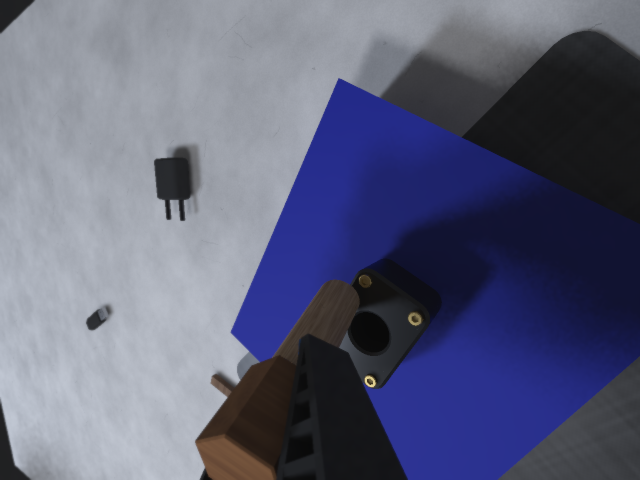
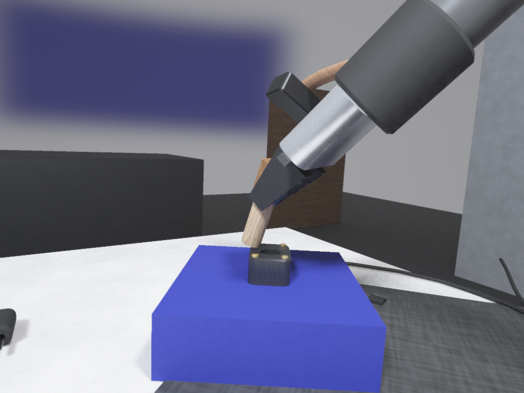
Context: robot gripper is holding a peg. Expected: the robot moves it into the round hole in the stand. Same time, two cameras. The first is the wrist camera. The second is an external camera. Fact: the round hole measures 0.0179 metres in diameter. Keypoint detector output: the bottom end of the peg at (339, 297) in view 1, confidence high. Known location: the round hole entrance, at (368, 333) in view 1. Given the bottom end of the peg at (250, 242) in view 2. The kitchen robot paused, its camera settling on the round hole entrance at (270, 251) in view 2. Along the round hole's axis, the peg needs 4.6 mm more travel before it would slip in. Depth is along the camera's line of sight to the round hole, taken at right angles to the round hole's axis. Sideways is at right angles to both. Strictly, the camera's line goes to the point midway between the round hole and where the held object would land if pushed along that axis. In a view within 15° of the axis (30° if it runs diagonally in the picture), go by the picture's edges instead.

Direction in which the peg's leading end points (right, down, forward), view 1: [0.37, -0.41, 0.84]
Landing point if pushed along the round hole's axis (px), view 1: (344, 294)
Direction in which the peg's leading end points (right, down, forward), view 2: [-0.30, 0.91, 0.29]
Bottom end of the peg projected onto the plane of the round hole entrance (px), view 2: (250, 247)
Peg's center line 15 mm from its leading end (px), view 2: (255, 227)
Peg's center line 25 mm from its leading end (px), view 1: (316, 336)

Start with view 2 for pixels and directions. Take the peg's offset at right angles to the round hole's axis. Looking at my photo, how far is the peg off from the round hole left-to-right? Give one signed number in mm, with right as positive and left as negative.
-17.3 mm

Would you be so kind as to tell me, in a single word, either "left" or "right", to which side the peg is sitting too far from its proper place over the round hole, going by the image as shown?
left
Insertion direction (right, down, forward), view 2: [-0.05, 0.99, 0.15]

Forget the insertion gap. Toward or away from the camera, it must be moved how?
Toward the camera

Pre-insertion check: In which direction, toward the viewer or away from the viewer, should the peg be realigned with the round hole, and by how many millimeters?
Toward the viewer, 7.7 mm

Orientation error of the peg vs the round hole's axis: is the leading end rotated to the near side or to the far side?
Far side

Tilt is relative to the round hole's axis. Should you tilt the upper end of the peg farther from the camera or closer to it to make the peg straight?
farther
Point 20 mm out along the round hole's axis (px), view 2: (271, 228)
